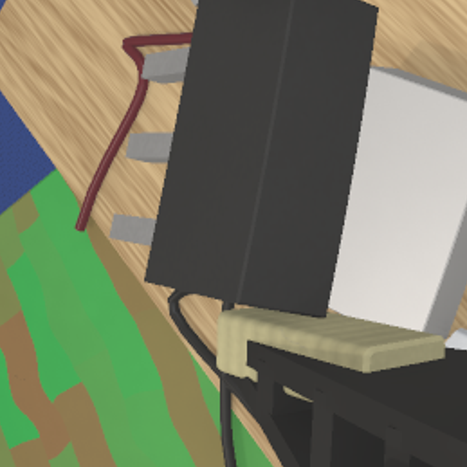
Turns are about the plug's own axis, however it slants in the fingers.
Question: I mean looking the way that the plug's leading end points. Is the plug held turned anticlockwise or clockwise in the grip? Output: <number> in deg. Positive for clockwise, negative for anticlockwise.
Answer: 13
